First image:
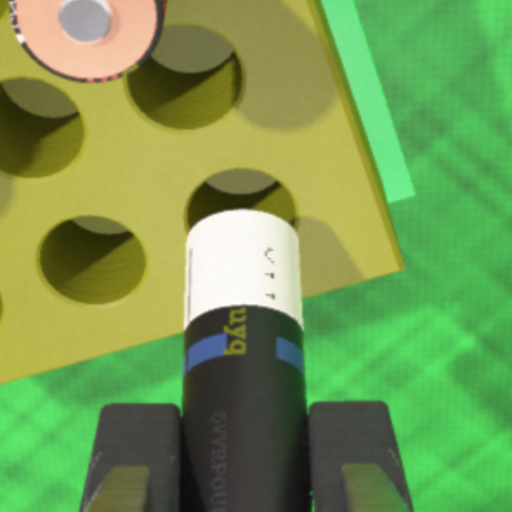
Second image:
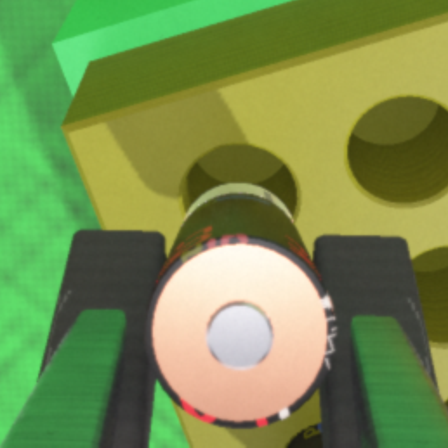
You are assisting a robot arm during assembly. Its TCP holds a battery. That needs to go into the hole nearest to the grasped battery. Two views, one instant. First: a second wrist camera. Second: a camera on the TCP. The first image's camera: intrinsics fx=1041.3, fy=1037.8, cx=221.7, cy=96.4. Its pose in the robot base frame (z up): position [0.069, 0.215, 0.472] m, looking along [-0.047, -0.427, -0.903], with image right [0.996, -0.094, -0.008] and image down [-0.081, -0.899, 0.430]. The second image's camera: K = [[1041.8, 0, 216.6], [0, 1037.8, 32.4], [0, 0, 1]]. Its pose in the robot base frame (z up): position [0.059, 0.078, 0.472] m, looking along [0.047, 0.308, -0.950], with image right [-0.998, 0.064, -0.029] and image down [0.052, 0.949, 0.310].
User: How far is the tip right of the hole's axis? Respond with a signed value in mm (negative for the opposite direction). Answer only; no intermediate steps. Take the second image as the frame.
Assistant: 0
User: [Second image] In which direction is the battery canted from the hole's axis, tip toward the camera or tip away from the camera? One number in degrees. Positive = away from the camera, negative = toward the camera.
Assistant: 22
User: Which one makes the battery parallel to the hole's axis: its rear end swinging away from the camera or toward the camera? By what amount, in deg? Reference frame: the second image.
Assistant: 22 degrees away
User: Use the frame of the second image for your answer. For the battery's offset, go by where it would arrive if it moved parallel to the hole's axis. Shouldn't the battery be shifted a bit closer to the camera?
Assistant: Yes
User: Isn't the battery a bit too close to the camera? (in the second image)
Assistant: No
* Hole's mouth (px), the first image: (241, 218)
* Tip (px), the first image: (242, 241)
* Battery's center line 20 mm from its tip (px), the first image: (244, 384)
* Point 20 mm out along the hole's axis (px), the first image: (243, 308)
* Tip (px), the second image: (238, 241)
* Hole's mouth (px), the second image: (239, 198)
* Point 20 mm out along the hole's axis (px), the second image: (238, 282)
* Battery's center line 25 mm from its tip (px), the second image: (238, 275)
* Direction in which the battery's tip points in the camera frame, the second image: [0.02, 0.07, 1.00]
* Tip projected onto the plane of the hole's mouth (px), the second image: (238, 210)
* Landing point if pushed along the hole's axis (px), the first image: (242, 208)
